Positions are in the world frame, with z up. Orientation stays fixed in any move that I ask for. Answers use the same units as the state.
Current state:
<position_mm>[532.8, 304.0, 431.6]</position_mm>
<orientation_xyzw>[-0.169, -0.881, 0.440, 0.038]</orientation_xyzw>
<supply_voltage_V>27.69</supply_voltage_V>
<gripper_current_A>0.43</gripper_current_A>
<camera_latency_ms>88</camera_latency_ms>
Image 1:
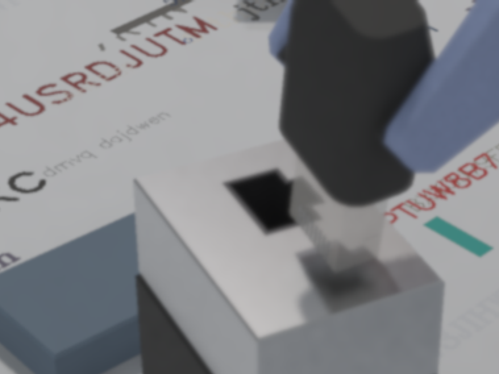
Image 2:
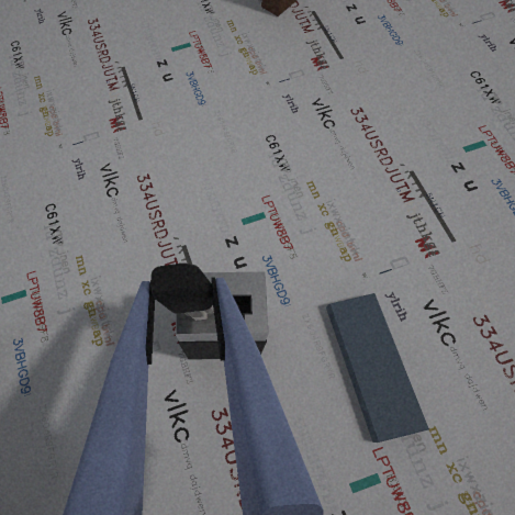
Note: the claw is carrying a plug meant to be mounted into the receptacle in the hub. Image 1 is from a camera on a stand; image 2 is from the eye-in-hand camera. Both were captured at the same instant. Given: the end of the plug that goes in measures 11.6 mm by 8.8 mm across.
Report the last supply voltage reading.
27.69 V

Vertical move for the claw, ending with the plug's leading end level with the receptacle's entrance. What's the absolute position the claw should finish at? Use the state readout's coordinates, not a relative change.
[532.8, 304.0, 428.3]
